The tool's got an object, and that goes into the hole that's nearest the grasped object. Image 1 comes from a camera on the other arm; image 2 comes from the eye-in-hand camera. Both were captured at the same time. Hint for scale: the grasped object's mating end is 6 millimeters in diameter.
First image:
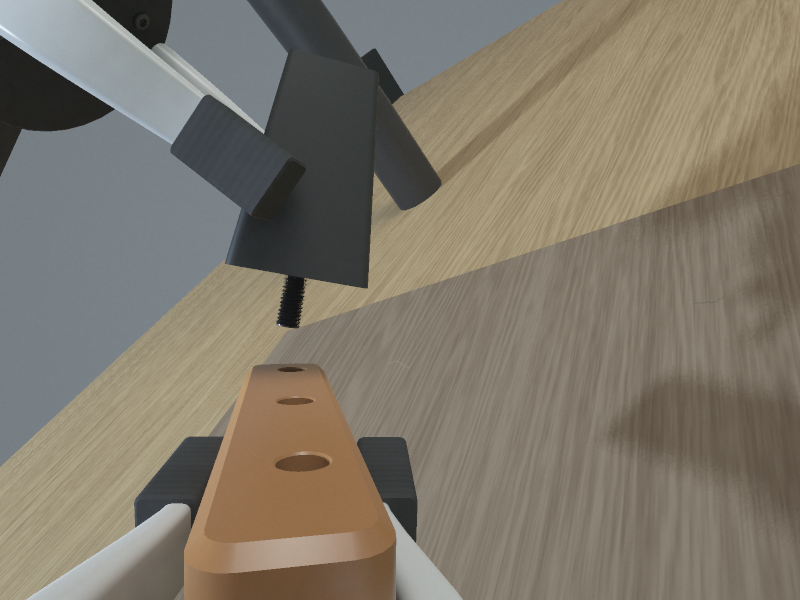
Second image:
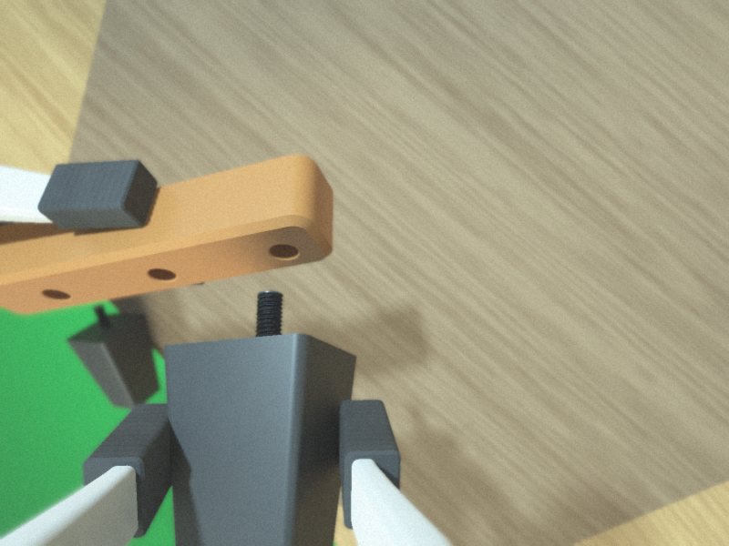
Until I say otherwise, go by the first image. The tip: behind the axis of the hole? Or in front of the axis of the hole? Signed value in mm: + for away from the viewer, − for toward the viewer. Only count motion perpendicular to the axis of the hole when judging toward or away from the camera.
-2.1
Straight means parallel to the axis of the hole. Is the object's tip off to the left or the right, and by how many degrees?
The left, 9.7°
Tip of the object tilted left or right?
Left
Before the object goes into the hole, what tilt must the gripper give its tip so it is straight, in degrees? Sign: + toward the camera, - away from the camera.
+2.7°
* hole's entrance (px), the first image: [292, 369]
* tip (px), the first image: [287, 326]
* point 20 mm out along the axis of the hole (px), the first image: [292, 289]
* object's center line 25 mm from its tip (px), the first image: [305, 224]
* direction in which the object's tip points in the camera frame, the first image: [-0.18, 0.98, 0.06]
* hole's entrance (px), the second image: [284, 252]
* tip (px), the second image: [270, 294]
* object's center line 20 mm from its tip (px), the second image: [266, 385]
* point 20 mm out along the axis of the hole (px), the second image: [278, 331]
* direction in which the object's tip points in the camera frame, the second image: [-0.02, -0.95, 0.32]
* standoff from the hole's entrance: 11.0 mm
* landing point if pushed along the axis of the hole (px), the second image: [273, 251]
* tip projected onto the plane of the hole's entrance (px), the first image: [287, 370]
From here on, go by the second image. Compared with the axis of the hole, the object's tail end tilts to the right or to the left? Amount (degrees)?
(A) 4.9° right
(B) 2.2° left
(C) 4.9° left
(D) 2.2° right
D
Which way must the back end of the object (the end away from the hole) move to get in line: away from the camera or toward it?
Toward it
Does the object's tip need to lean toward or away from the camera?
It needs to lean away from the camera.
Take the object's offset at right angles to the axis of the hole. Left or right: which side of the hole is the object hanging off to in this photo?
left
